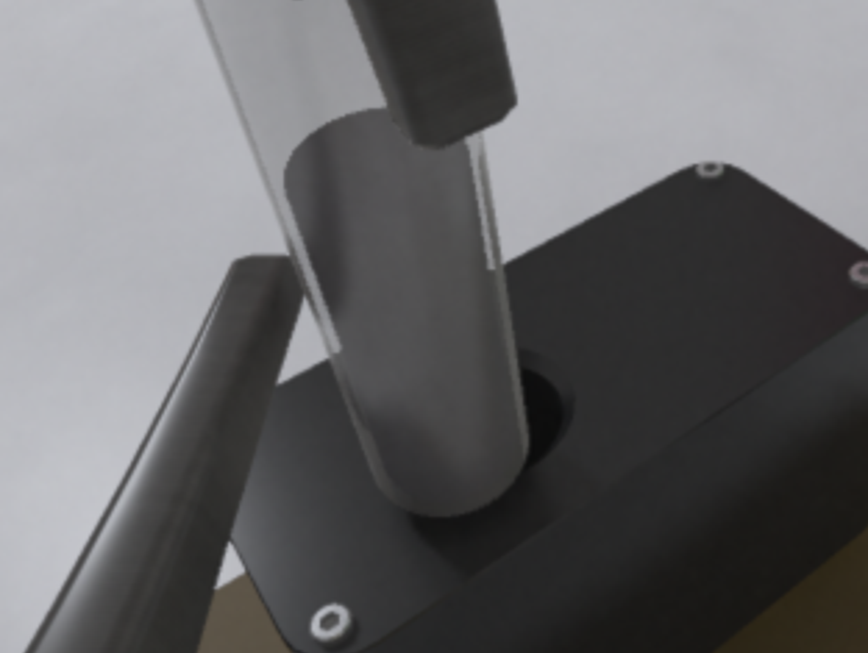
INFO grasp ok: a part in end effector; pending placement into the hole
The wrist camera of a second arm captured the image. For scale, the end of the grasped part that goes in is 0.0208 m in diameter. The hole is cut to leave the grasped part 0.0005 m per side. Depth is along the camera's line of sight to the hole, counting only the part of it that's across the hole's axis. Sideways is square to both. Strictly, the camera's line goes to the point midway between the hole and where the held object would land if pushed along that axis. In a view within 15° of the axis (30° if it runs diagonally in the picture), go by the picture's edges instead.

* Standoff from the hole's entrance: 4 mm
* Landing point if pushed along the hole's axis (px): (457, 466)
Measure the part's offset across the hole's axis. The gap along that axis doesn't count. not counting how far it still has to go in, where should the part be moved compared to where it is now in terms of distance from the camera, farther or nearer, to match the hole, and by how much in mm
farther, 8 mm
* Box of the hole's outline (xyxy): [410, 356, 561, 473]
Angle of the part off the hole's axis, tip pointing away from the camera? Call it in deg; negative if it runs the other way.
10
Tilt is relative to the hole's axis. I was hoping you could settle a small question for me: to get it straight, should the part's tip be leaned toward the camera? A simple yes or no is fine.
Yes
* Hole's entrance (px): (486, 412)
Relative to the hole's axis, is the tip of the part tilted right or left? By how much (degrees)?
Left, 3°
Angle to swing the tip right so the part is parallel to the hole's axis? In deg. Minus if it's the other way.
3
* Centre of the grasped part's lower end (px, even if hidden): (451, 449)
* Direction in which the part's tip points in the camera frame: [-0.03, 0.66, 0.75]
